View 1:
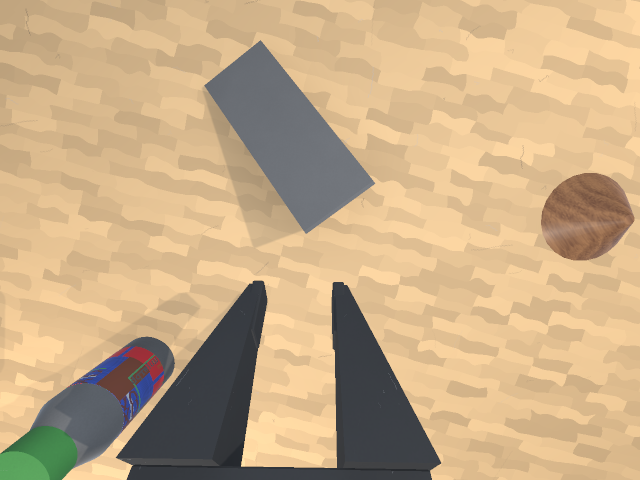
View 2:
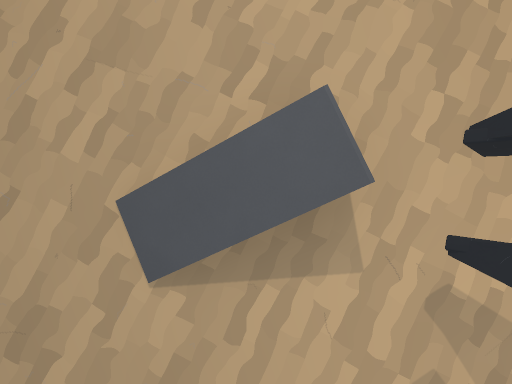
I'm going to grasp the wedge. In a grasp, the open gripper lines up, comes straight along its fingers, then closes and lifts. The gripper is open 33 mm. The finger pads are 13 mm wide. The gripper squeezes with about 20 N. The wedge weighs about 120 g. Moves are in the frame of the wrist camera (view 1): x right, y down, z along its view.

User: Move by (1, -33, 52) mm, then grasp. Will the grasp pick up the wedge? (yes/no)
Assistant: no

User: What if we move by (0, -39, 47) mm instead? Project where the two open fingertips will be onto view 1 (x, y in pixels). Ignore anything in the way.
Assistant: (279, 220) and (328, 220)

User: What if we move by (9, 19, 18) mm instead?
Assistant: (288, 319) and (347, 320)

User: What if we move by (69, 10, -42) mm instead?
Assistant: (441, 341) and (535, 343)

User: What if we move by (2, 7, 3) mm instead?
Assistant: (271, 303) and (336, 304)

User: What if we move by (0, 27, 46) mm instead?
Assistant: (279, 318) and (329, 319)

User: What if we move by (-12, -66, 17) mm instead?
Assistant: (249, 167) and (308, 168)

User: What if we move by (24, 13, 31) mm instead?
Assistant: (314, 303) and (368, 304)

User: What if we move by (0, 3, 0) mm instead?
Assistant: (266, 296) and (332, 298)
